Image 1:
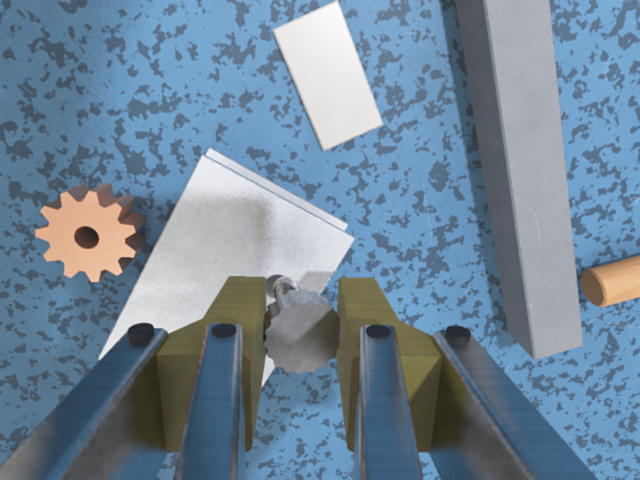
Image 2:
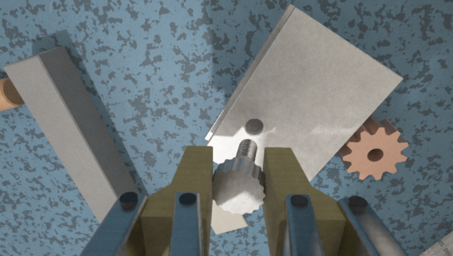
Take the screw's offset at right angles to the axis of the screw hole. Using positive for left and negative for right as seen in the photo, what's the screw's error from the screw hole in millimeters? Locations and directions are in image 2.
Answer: +2.9 mm

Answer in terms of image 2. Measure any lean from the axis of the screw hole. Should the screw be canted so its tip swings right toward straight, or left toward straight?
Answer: Left

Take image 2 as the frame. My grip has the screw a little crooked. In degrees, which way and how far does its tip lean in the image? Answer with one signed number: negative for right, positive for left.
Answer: -7.4°

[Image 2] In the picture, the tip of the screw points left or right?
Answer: right

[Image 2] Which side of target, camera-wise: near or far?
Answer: Far.

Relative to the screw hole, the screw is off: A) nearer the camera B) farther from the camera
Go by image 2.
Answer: B

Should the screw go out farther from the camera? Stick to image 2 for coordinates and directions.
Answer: No
